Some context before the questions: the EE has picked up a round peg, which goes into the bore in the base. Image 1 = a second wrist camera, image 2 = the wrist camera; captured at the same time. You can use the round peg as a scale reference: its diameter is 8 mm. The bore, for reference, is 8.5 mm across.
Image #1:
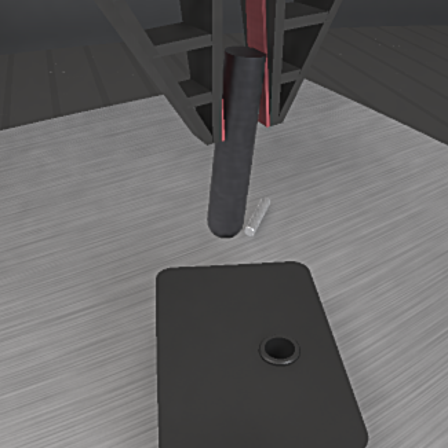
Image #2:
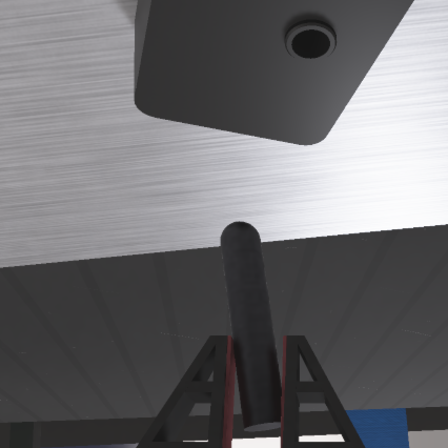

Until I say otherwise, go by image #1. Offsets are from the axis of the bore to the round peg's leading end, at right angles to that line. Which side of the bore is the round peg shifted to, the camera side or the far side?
The camera side, 8 mm.

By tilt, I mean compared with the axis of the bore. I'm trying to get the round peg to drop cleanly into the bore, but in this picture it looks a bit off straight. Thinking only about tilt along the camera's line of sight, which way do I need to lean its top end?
Toward the camera

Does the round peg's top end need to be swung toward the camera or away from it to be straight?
The top end needs to be swung toward the camera.

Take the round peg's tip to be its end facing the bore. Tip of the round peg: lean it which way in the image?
Right

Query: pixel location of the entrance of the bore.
[279, 348]

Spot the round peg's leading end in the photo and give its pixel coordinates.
[223, 235]

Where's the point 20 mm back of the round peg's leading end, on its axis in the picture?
[233, 153]

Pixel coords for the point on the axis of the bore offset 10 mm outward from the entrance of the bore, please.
[282, 322]

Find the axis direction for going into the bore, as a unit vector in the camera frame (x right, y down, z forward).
[-0.03, 0.89, 0.45]

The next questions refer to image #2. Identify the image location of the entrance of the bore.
[310, 44]

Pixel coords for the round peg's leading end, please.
[238, 223]

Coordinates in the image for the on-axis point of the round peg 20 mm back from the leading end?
[250, 318]

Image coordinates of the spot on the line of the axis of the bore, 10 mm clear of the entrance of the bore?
[313, 83]

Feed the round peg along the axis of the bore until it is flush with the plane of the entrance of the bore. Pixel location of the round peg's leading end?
[231, 43]

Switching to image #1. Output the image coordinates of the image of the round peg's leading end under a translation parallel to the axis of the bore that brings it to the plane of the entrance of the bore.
[221, 366]
